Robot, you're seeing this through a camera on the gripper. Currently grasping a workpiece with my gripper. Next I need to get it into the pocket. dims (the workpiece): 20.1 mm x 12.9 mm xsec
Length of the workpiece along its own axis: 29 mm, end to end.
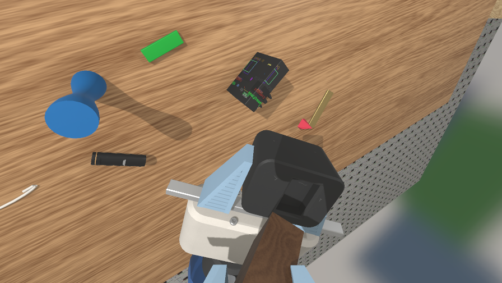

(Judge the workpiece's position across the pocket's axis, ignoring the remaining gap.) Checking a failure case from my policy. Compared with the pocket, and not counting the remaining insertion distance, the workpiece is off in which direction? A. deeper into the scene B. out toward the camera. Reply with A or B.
B

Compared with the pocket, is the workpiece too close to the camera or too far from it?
Too close

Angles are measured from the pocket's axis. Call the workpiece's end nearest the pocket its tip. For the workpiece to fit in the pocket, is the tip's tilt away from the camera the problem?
Yes

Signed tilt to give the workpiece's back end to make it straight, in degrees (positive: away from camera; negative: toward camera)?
+9°

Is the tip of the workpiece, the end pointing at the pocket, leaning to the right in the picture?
Yes

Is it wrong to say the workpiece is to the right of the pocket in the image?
Yes

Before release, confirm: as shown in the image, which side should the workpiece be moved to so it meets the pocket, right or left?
Right

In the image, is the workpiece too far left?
Yes
